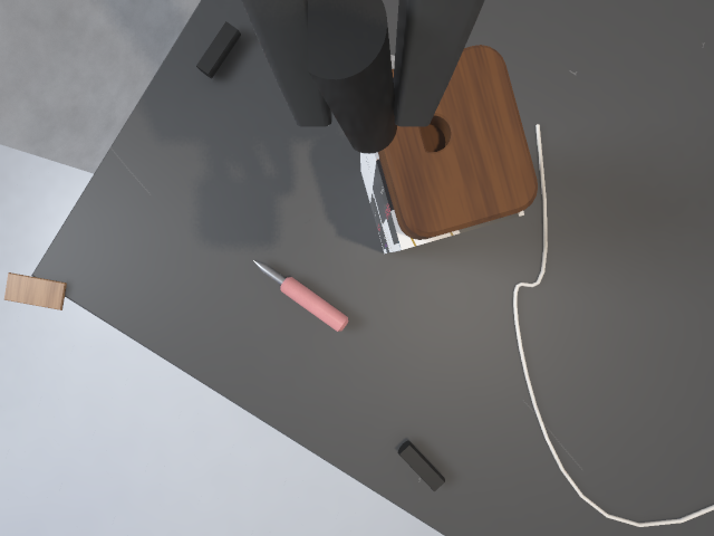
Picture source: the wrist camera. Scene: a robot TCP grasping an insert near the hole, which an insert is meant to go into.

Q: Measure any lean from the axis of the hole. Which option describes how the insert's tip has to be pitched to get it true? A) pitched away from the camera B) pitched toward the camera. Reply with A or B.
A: B

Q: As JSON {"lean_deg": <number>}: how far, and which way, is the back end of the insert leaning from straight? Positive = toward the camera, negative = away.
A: {"lean_deg": 4}

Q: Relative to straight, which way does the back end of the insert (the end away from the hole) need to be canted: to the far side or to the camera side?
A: Far side

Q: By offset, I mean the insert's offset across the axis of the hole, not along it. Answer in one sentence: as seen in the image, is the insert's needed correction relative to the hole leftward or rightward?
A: Its needed correction is rightward.

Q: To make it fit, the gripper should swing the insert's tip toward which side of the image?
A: Left

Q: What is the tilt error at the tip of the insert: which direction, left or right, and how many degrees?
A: Right, 6°

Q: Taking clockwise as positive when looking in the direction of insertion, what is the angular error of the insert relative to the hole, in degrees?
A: 16°

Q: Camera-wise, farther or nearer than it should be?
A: Nearer
